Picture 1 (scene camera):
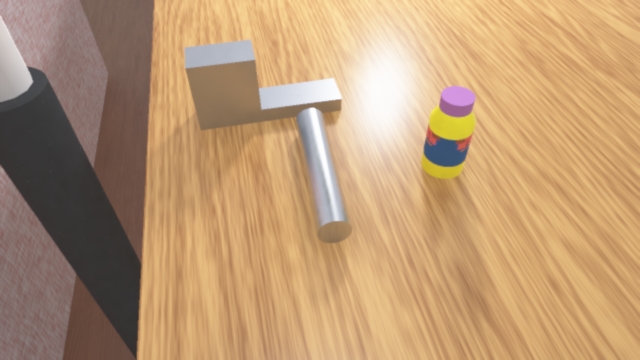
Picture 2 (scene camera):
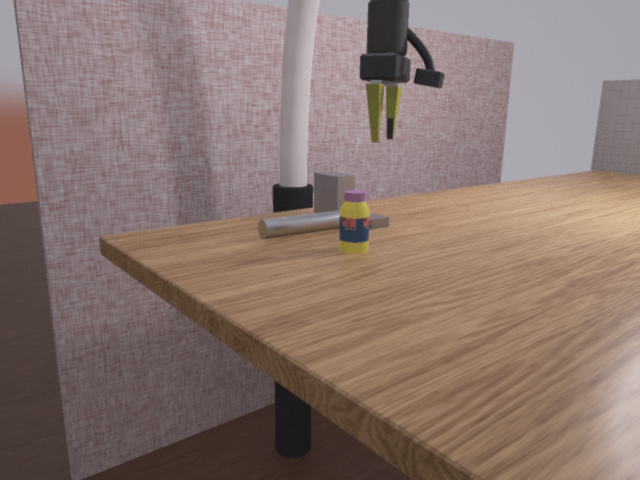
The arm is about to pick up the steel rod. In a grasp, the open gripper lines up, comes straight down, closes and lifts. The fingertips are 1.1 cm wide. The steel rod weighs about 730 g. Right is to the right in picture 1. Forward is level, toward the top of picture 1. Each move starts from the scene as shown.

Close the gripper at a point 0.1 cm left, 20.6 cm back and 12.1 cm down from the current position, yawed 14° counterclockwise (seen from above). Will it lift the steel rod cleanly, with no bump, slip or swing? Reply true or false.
false

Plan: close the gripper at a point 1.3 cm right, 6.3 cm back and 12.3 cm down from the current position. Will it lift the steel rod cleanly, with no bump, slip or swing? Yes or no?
No

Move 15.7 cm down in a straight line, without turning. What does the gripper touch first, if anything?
The stepped solid steel block

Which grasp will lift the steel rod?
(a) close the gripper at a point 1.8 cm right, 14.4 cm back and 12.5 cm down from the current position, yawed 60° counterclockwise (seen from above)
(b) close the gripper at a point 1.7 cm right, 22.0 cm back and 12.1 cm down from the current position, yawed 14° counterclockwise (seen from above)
(a)

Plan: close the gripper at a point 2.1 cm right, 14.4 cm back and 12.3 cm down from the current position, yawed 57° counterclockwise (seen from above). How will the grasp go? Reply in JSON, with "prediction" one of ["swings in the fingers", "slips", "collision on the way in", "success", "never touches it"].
{"prediction": "success"}

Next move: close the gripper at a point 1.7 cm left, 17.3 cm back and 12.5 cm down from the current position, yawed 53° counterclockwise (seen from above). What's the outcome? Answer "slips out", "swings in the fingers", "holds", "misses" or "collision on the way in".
collision on the way in

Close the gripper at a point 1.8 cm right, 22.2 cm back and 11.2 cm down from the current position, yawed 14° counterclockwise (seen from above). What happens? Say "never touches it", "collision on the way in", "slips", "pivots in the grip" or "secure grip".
slips

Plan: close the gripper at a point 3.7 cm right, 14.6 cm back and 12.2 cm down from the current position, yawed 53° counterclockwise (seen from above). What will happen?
It's held firmly, and lifts cleanly.

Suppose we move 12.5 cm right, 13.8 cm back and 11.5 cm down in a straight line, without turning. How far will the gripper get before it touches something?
About 14.4 cm
